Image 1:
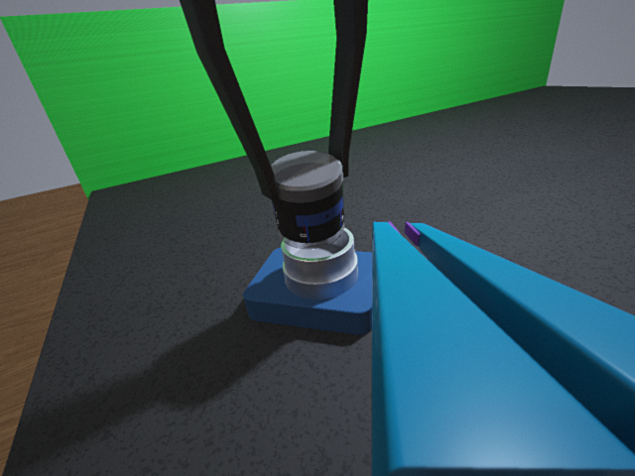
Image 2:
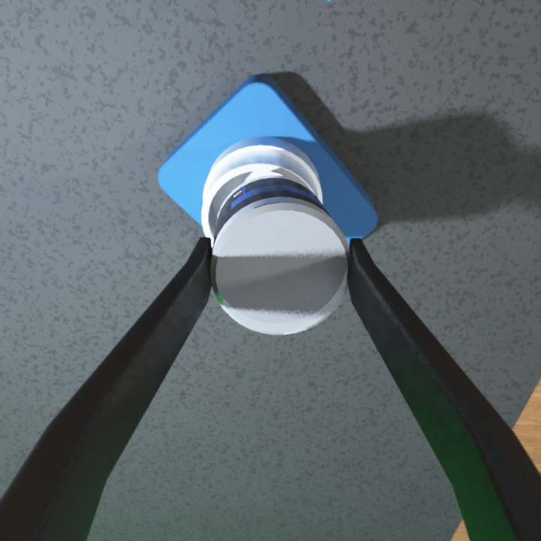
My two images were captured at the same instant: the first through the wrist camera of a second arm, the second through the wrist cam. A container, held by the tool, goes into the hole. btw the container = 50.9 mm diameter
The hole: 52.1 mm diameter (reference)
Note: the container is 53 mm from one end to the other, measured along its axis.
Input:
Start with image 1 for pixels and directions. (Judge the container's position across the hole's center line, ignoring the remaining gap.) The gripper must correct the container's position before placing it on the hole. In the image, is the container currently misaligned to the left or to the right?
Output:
To the left

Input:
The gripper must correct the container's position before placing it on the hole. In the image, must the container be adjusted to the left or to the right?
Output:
To the right

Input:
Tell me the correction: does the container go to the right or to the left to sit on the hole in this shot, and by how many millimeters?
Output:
To the right, 3.2 millimeters

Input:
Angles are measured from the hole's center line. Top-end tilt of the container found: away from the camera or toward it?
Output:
The top end is tilted 11.7° toward the camera.

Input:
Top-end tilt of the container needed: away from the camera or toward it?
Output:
The top end needs tilting 11.7° away from the camera.

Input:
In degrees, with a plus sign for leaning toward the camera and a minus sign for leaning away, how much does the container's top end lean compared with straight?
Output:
+11.7°

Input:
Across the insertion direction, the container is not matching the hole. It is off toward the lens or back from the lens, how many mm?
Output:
Toward the lens, 5.2 mm.
